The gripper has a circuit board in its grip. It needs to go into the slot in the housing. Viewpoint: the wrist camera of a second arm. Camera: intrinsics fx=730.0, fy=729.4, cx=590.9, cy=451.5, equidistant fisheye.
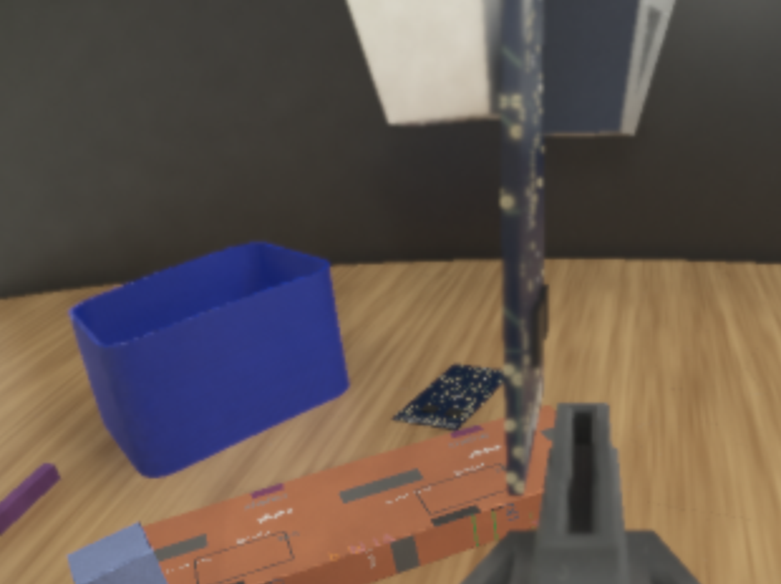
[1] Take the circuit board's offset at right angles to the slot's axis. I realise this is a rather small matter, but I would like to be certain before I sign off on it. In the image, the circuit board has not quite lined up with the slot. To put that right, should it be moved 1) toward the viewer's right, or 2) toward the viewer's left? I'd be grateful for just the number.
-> 1
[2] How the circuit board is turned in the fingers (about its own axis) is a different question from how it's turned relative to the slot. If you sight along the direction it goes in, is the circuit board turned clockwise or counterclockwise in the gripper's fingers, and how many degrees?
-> Counterclockwise, 27 degrees
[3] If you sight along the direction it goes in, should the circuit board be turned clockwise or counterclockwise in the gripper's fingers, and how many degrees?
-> Clockwise, 27 degrees
